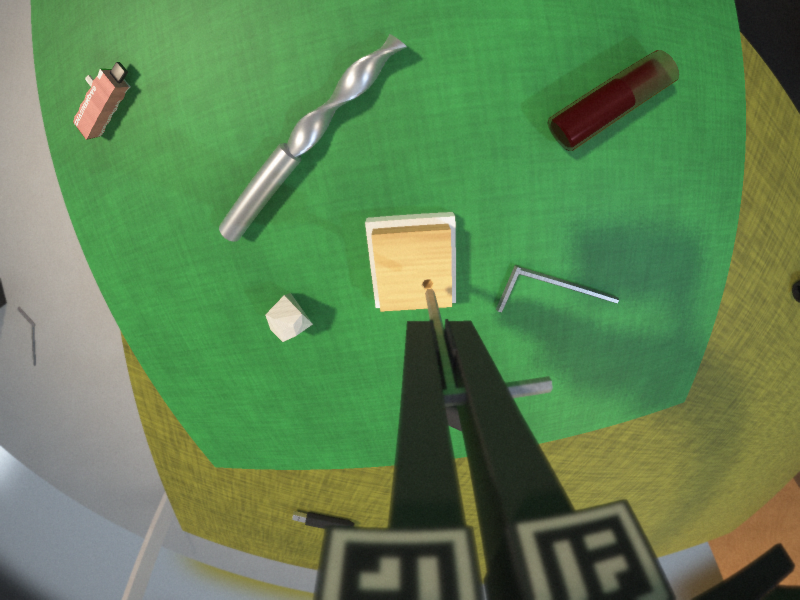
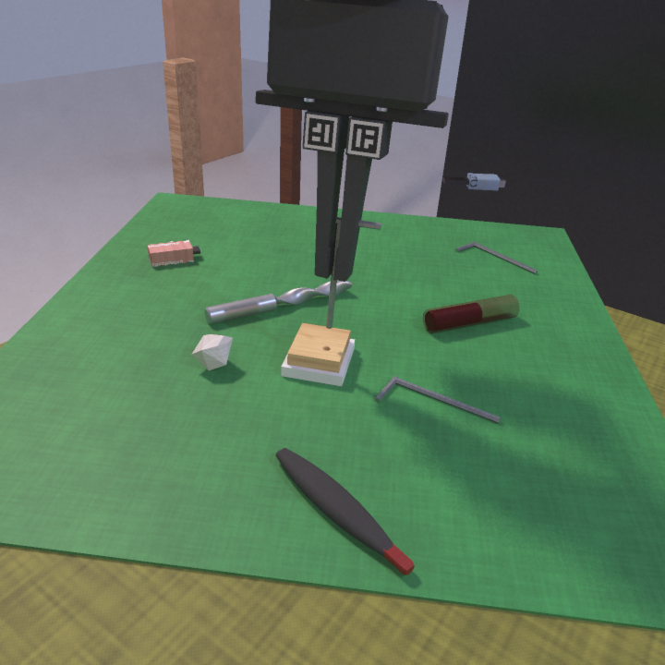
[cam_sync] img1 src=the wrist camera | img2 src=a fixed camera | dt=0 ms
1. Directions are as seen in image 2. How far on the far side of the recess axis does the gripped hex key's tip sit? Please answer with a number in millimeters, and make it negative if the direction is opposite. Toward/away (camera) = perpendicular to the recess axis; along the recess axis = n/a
2.7
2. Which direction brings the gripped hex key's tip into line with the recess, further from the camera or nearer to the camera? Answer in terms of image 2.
nearer
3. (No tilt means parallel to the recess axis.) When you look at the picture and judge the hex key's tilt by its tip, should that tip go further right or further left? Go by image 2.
The tip should go further right.
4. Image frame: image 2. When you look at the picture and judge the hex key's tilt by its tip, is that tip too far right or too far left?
The tip is too far left.
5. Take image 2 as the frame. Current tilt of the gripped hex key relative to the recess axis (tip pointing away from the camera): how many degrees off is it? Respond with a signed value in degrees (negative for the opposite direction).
-7.3
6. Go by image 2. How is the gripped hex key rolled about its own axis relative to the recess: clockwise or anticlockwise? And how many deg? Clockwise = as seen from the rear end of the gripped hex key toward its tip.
Unclear from this view: probably between 14.0° clockwise and 16.0° anticlockwise. A closer look or another angle would help.
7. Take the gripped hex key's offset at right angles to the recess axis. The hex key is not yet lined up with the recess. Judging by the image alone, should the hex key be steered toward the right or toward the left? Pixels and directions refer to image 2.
Toward the left
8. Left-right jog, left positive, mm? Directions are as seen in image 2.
0.7 mm
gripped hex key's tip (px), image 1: (429, 292)
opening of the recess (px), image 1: (427, 284)
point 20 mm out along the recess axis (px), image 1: (431, 311)
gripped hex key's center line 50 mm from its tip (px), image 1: (446, 370)
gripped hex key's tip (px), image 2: (329, 327)
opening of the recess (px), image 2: (326, 348)
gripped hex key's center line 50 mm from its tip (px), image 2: (337, 240)
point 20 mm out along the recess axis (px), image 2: (328, 317)
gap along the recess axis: 11.8 mm
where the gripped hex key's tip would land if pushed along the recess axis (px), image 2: (328, 345)
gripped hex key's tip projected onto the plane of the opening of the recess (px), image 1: (427, 278)
